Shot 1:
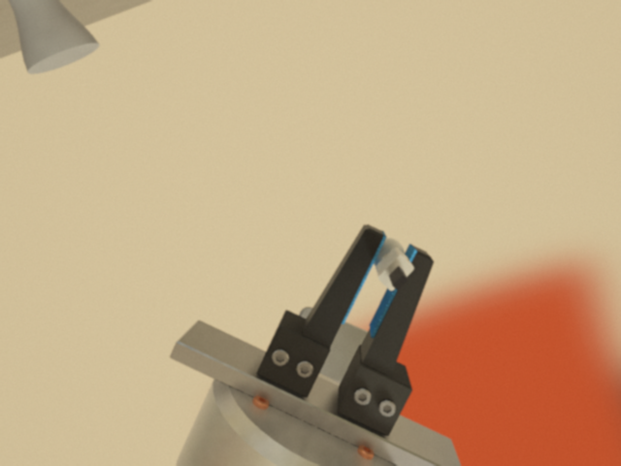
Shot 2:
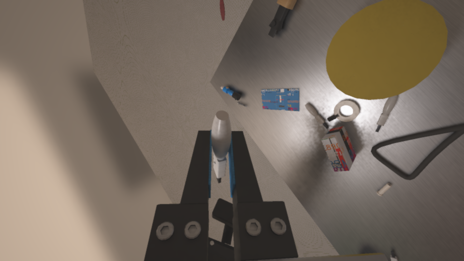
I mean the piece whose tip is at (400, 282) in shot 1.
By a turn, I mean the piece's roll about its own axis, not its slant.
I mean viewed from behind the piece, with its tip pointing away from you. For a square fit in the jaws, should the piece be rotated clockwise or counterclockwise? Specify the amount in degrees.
18° clockwise
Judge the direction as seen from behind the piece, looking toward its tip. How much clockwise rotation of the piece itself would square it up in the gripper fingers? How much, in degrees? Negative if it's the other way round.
+18
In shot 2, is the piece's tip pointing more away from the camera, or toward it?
away
